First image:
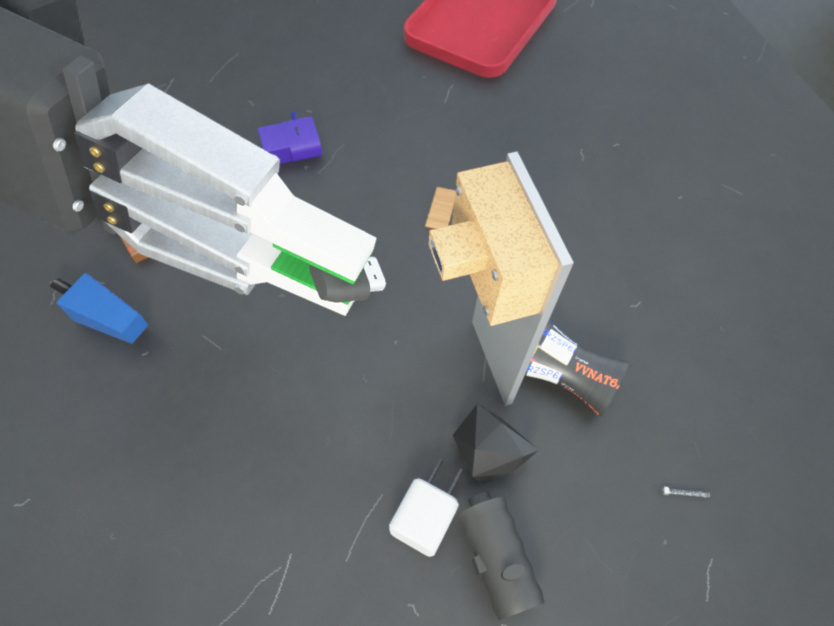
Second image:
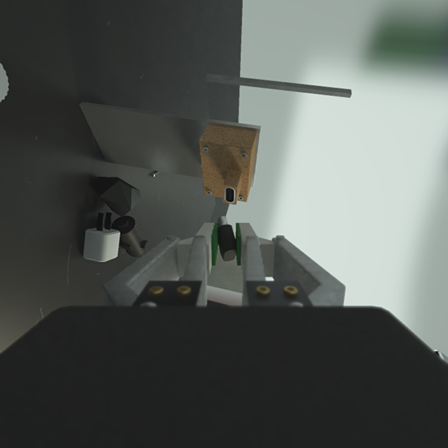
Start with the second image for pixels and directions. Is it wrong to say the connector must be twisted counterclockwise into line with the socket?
No
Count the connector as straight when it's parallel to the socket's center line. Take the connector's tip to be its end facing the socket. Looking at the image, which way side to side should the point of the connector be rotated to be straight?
Right
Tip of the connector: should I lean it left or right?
Right.
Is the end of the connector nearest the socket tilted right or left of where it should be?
left
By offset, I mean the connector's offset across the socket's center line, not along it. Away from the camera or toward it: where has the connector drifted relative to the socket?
Away from it
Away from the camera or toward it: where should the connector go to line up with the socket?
Toward it
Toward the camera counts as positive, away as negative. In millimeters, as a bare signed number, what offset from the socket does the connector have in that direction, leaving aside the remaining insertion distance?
-1.7
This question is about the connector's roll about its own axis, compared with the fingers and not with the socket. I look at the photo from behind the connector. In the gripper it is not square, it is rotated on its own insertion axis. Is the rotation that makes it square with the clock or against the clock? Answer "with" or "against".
against
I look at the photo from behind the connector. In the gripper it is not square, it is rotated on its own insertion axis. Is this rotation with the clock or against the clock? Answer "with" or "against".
with
